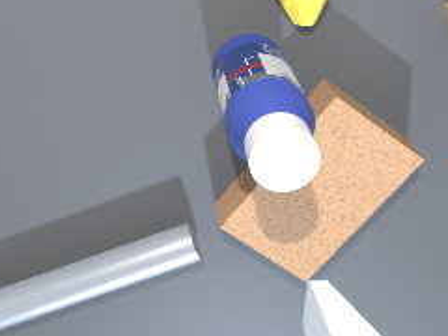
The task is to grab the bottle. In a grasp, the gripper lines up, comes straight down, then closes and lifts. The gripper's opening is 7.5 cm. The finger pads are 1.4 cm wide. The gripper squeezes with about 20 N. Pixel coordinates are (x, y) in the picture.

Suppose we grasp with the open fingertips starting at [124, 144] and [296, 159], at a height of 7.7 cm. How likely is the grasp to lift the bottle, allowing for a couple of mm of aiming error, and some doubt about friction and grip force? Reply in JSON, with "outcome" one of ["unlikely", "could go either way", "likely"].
{"outcome": "unlikely"}
